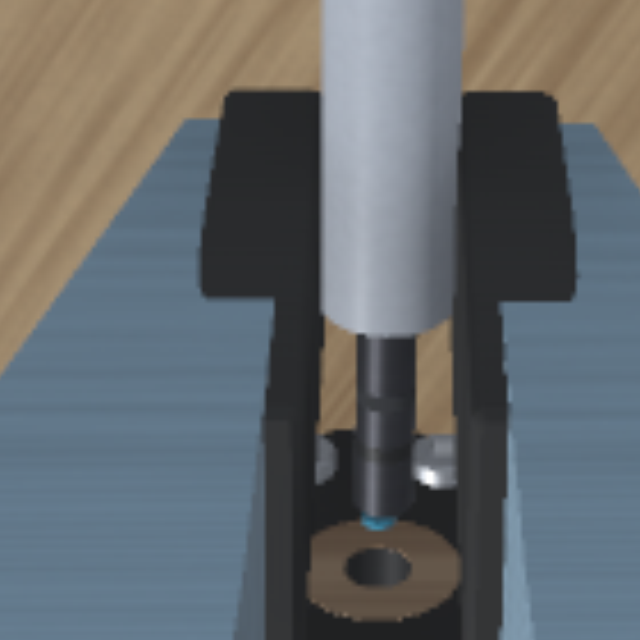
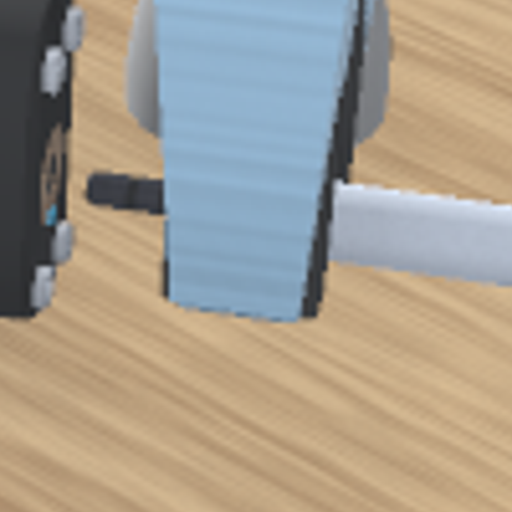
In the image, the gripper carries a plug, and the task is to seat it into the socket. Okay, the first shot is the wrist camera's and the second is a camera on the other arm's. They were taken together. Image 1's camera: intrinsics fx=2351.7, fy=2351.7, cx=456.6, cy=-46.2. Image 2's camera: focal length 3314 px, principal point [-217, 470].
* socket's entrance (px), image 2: [51, 174]
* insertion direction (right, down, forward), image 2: [-0.96, -0.16, 0.24]
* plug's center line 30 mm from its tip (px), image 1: [392, 47]

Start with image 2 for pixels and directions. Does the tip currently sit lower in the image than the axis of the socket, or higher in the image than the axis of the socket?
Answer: lower

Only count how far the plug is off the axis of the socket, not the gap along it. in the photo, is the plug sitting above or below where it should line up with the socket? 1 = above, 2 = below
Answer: 2
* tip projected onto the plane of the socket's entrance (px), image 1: [382, 561]
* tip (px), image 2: [88, 187]
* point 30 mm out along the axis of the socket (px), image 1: [383, 115]
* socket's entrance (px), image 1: [377, 568]
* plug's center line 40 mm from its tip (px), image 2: [492, 244]
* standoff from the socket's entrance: 3.9 mm
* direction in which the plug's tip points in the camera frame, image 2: [-0.96, -0.16, 0.25]
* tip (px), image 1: [383, 507]

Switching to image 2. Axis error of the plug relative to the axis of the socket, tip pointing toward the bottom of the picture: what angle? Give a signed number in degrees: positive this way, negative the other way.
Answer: 0
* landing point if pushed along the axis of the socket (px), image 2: [50, 181]

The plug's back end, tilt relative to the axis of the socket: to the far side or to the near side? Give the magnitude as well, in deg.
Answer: 0°

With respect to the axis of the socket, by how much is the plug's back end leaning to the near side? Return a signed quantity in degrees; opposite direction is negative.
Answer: 0
